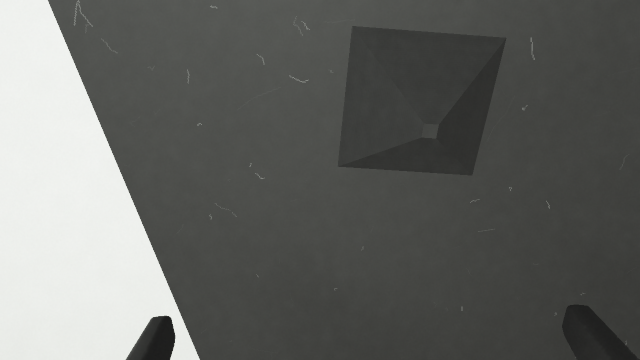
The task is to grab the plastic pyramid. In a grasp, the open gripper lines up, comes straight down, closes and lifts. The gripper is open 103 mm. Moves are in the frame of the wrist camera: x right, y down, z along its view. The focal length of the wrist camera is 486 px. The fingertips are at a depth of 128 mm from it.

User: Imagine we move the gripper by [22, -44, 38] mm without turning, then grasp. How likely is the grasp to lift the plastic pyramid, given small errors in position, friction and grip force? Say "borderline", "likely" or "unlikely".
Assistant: unlikely
